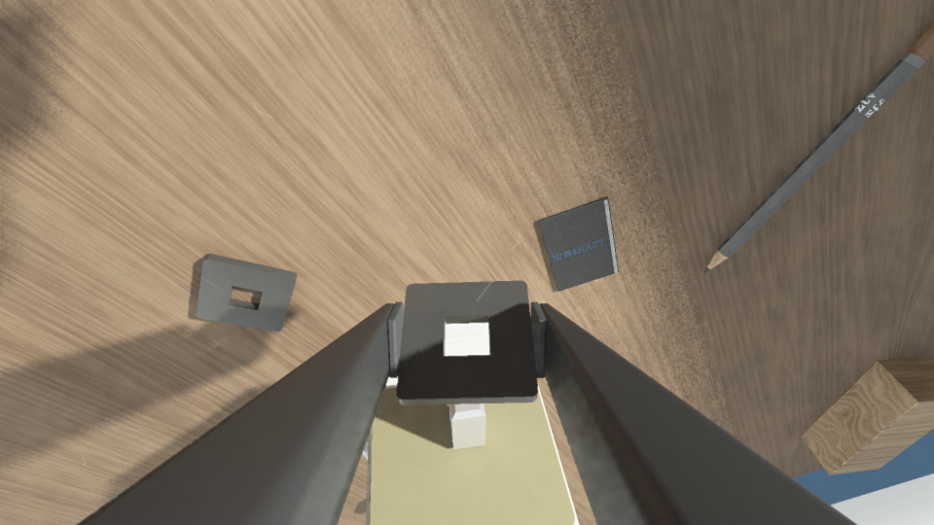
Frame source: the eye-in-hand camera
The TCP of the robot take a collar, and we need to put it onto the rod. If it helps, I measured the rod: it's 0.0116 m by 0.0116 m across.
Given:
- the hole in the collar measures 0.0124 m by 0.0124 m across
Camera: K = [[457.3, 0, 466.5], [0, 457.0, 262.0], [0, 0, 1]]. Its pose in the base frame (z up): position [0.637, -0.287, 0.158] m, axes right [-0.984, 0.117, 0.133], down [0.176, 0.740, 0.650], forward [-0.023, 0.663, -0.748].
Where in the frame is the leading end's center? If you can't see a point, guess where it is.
[467, 342]

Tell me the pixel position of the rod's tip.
[466, 400]

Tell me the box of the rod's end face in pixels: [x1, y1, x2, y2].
[453, 388, 480, 412]

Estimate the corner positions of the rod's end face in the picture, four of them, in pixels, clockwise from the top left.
[453, 391], [476, 388], [480, 409], [455, 412]

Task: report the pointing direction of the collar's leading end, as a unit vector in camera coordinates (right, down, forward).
[0.04, 0.62, 0.78]

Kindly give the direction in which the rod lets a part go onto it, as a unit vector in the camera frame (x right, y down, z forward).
[0.01, 0.75, 0.66]

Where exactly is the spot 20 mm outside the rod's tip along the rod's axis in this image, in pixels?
[465, 364]

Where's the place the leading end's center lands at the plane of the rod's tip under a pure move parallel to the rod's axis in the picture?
[468, 409]

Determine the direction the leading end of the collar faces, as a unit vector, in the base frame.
[0.05, 0.98, -0.18]

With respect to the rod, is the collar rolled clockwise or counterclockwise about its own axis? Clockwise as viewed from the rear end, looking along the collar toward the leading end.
Clockwise

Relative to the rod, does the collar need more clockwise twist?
No.

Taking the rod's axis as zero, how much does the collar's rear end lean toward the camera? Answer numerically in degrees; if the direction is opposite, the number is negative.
10.4

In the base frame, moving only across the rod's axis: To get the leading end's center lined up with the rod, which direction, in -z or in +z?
-z

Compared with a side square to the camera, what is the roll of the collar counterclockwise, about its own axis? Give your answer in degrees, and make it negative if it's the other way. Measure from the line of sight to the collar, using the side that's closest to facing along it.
-4.1

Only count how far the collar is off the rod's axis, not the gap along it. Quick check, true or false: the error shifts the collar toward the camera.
True

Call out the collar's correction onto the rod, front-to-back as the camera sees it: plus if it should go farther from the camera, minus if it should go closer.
+3.7 mm
